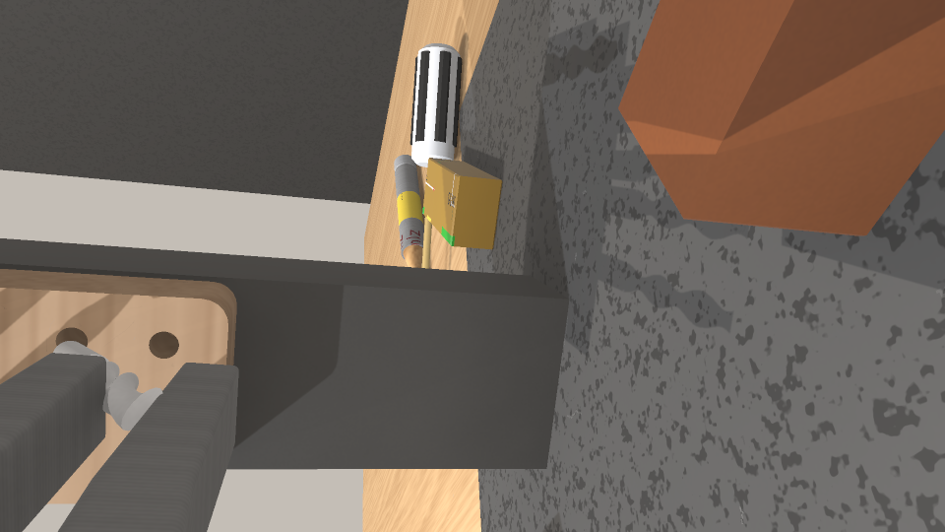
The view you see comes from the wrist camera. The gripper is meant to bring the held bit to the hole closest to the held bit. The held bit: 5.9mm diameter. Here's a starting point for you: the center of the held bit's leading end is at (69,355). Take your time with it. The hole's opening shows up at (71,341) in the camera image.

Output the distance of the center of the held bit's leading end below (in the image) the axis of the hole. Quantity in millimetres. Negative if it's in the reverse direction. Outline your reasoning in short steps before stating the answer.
Leading end at (69,355), hole at (71,341)
Gap along the axis ≈ 9.4 mm
Pushed straight in, it lands at (83,342)
Its miss has a component of 1.6 px toward the bottom of the picture
Scale that way ≈ 4.58 px/mm
Offset = 1.6 / 4.58 = 0.3 mm
Answer: +0.3

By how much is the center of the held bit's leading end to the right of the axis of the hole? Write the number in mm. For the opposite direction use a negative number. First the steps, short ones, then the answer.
Leading end at (69,355), hole at (71,341)
Gap along the axis ≈ 9.4 mm
Pushed straight in, it lands at (83,342)
Its miss has a component of 11.9 px right
Scale that way ≈ 5.21 px/mm
Offset = 11.9 / 5.21 = 2.3 mm
Answer: +2.3

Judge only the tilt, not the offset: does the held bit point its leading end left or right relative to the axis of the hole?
Left

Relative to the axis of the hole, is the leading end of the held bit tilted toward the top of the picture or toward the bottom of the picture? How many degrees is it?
9° down

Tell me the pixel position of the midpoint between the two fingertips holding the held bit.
(143,401)

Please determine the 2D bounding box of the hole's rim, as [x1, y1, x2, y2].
[55, 327, 87, 355]

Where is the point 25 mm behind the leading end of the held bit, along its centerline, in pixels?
(87,368)

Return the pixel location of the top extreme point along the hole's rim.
(70,327)

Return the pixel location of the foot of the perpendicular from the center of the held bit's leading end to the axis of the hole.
(56,354)

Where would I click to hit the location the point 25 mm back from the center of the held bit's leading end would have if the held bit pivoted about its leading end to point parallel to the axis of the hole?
(18,400)

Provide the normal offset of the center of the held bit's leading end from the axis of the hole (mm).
2.3
